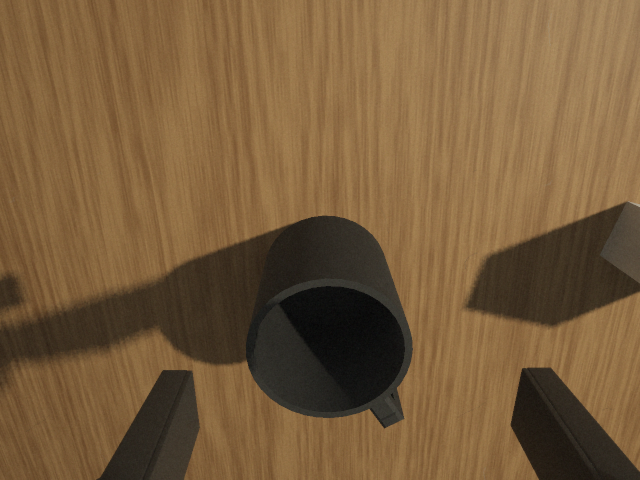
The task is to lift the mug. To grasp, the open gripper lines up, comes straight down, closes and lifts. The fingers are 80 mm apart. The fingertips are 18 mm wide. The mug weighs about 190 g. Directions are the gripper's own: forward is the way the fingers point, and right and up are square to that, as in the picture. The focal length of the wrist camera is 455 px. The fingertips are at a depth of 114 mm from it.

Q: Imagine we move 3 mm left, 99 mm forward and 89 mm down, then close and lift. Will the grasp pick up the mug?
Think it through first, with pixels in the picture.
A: Open fingertips: [254, 402] and [406, 400]
Their height above the table: 58 mm
Way in: clear.
The fingers overlap it by 21 mm from their tips.
Width at the pads: 16 mm
Once gripped, the pads press on it head-on.
Weight: about 190 g
Center of mass: [332, 309], 47 mm horizontally from the middle of where it's gripped
The pads can hold that.
Answer: Yes

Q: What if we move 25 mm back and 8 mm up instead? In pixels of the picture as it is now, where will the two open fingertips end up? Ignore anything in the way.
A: [161, 456] and [574, 453]
